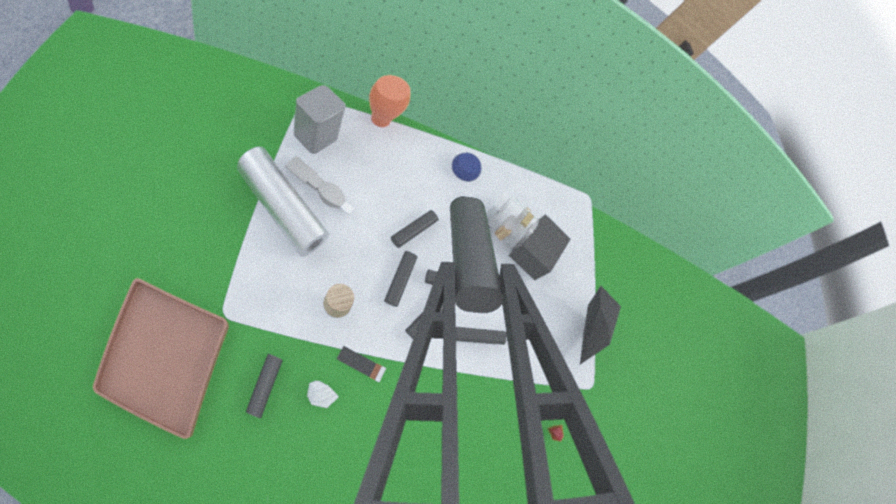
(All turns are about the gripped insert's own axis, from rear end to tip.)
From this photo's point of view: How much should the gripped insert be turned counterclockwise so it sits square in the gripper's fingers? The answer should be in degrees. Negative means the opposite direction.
7
